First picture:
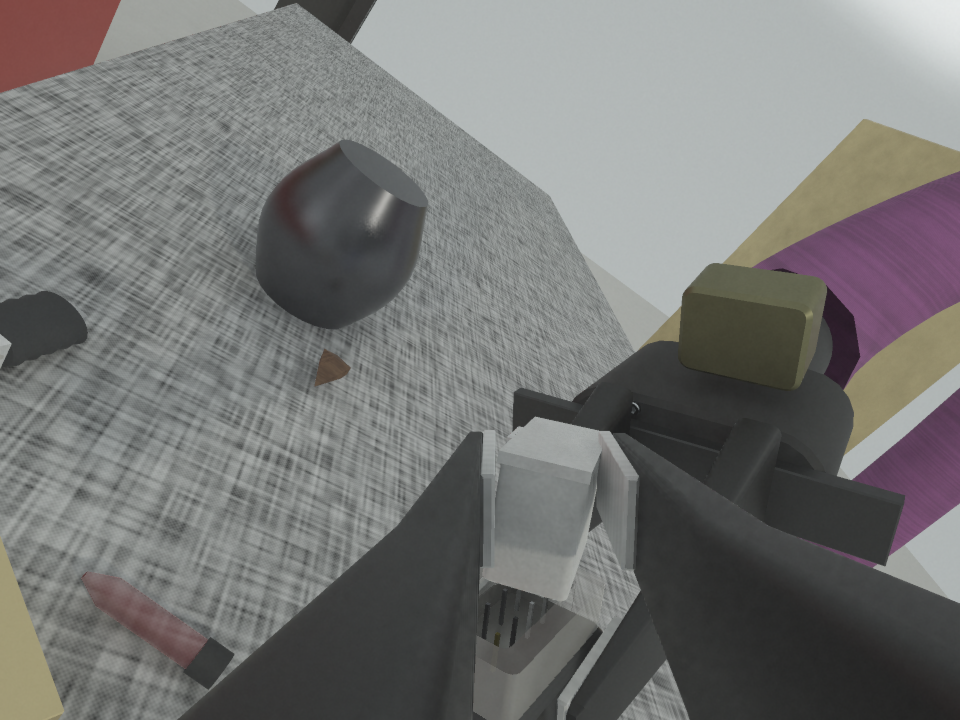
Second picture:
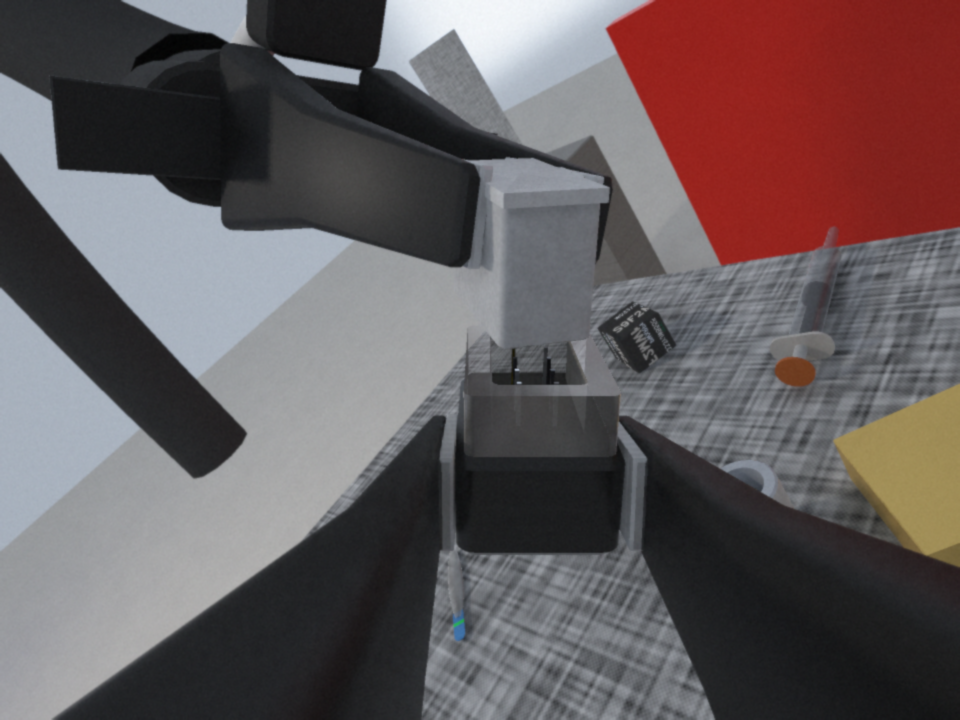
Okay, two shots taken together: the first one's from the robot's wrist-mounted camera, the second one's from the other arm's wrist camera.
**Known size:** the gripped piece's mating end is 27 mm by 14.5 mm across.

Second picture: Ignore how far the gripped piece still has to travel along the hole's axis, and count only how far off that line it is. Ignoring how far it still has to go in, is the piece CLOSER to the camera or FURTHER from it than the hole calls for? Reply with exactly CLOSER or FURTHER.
CLOSER
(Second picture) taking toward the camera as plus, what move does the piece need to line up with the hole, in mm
-2.6 mm
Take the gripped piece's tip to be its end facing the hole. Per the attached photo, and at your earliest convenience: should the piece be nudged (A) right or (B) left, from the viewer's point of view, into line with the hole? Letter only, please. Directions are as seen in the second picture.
A
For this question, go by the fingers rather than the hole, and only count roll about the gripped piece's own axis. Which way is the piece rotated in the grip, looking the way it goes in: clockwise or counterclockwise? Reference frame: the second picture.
clockwise
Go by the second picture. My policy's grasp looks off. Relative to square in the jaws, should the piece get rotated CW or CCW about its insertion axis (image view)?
CCW
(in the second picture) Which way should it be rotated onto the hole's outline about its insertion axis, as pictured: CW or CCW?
CW
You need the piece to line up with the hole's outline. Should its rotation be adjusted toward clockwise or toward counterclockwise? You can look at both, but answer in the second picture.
It should be adjusted toward clockwise.
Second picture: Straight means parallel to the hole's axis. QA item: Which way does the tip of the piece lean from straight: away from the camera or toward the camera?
The tip leans 5° away from the camera.
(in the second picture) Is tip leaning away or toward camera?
away
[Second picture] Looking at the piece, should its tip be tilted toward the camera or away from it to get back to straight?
toward
